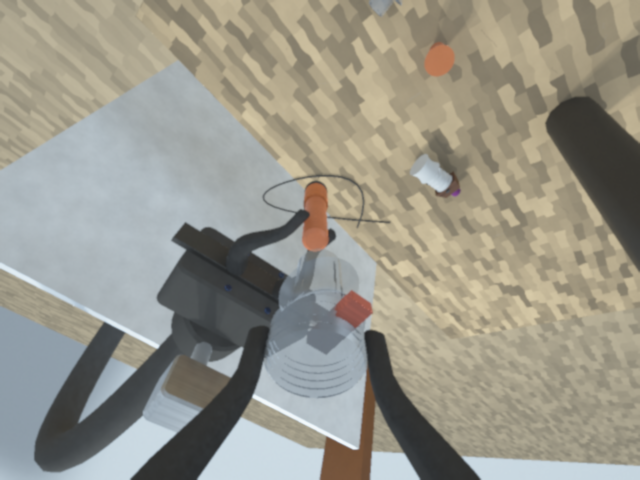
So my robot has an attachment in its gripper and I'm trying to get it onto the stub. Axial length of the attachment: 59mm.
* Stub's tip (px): (315, 241)
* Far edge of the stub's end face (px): (315, 250)
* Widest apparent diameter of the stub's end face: 19 px
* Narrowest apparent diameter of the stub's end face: 17 px
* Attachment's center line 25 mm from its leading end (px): (318, 299)
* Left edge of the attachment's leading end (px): (297, 266)
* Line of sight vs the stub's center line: 27°
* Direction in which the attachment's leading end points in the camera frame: [0.02, -0.45, 0.89]
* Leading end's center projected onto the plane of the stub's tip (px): (319, 244)
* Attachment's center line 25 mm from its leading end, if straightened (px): (319, 299)
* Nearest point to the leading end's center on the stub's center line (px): (314, 263)
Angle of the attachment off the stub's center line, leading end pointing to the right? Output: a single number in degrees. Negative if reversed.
1
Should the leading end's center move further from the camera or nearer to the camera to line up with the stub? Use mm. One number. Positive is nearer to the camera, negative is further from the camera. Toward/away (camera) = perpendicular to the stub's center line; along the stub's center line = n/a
2
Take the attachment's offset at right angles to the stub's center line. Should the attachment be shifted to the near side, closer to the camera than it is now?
Yes
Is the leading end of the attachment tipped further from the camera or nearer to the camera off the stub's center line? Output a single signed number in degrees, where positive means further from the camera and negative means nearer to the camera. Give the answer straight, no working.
0
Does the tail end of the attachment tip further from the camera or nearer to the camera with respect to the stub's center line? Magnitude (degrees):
0°
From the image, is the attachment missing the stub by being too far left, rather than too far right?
No
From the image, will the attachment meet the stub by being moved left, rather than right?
Yes
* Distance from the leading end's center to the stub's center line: 3 mm
